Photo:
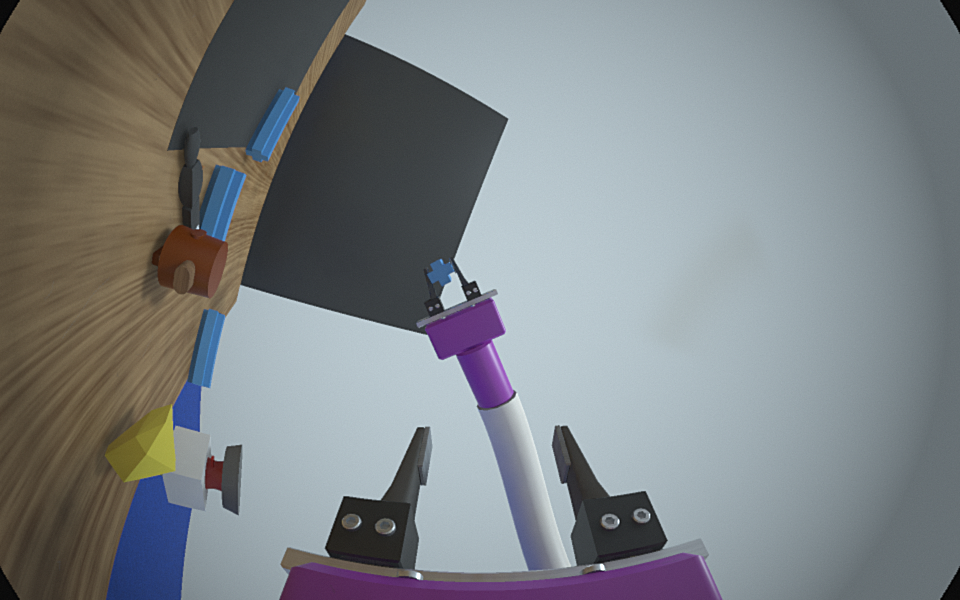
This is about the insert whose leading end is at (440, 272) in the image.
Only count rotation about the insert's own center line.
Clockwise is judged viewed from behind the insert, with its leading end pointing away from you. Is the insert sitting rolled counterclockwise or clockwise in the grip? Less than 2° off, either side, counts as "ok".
Clockwise
